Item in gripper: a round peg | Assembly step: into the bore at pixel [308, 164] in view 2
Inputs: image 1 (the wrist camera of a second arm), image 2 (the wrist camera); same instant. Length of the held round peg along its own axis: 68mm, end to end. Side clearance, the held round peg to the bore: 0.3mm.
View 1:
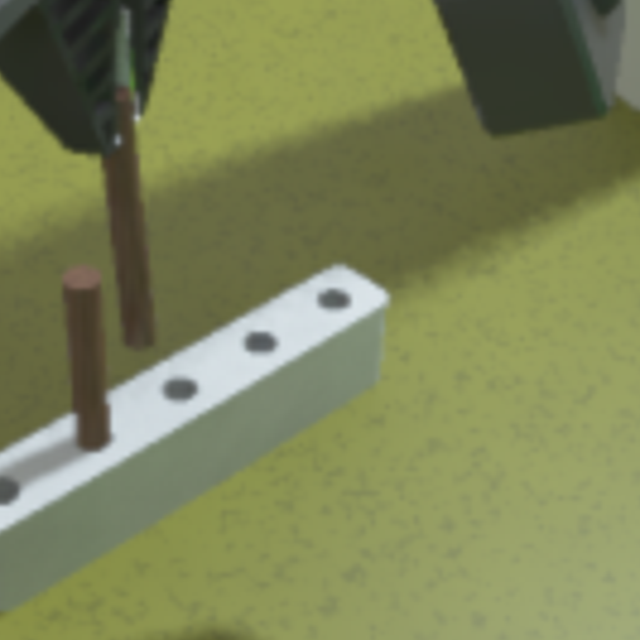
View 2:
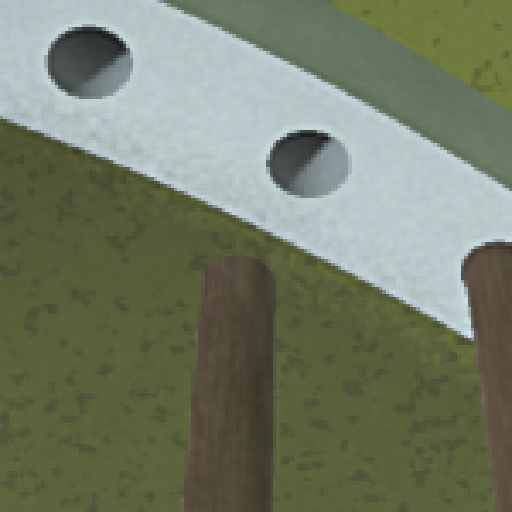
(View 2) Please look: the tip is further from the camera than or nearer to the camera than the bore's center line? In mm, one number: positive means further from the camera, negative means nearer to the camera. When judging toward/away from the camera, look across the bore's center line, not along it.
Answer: 13

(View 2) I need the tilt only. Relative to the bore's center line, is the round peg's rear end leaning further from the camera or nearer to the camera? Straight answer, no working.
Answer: further

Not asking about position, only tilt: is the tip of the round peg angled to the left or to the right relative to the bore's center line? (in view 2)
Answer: left
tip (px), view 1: [140, 339]
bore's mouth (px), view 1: [179, 389]
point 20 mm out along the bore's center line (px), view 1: [178, 322]
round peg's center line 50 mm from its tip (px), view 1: [120, 163]
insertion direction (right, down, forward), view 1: [0.10, 0.77, 0.63]
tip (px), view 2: [238, 284]
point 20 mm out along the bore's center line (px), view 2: [305, 261]
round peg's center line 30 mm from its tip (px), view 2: [229, 476]
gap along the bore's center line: 6 mm
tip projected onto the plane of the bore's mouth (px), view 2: [241, 254]
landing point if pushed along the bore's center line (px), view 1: [141, 359]

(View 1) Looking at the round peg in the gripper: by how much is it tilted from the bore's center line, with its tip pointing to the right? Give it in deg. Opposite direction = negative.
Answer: 3

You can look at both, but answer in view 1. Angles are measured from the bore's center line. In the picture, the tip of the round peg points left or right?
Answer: right
